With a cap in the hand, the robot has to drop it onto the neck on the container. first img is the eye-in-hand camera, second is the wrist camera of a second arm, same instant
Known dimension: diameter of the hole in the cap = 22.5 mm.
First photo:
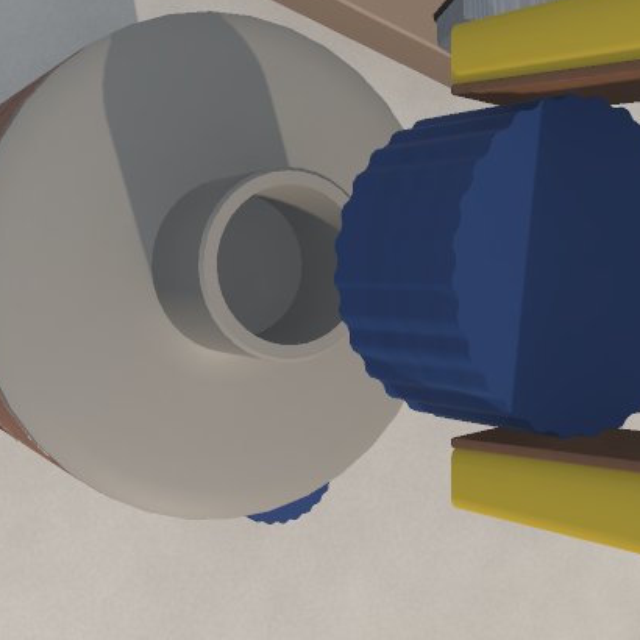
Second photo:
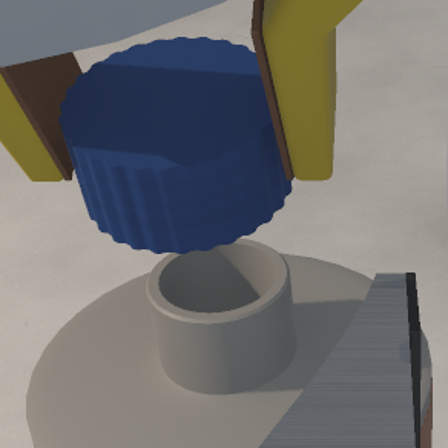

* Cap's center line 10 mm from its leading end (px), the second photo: [176, 118]
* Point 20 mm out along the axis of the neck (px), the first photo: [404, 263]
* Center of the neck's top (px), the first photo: [291, 264]
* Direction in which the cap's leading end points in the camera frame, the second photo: [0.03, 0.68, 0.73]
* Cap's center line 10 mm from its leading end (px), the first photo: [550, 266]
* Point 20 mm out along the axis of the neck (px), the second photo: [199, 154]
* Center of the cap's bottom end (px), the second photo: [190, 182]
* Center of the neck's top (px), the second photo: [217, 276]
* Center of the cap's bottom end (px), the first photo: [454, 266]
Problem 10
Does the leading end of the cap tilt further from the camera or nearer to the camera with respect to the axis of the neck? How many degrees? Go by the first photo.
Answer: Nearer, 9 degrees
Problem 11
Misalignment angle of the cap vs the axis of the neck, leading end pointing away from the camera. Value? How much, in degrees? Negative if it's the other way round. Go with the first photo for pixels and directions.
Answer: -9
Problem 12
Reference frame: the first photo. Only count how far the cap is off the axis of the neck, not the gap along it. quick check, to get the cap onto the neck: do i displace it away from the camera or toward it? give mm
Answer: toward the camera, 6 mm
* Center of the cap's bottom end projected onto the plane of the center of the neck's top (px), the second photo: [209, 300]
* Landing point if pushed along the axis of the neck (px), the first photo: [338, 267]
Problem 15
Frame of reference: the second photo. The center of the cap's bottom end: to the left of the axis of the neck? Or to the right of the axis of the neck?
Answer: Left
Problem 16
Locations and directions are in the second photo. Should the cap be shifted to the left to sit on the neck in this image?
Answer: No
